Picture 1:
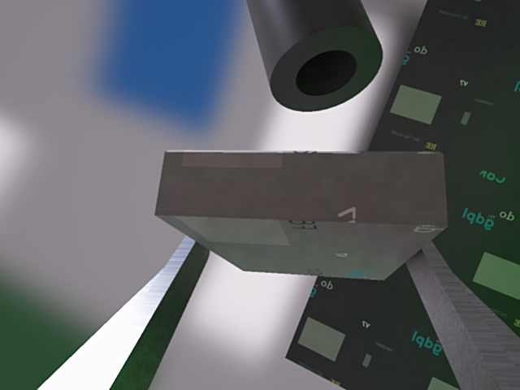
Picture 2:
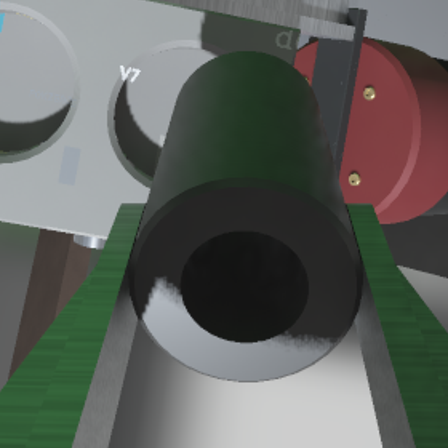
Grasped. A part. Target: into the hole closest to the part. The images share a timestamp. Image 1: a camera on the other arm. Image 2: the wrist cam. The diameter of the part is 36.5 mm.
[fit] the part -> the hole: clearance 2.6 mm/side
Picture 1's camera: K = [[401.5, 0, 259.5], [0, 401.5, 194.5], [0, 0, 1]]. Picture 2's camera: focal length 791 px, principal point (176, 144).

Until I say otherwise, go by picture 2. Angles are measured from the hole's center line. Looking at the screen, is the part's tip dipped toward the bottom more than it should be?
No
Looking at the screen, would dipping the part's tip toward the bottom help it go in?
Yes
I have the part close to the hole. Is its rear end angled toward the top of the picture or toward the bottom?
Bottom
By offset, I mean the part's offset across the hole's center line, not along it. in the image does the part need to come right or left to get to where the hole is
left
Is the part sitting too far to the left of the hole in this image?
No
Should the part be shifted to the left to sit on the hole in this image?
Yes
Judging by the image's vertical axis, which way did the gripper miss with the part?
Up
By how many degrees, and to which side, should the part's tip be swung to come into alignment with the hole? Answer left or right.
9.8 degrees, left
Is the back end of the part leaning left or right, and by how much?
Left, 9.8°
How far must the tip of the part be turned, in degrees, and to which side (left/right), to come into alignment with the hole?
9.8 degrees, left
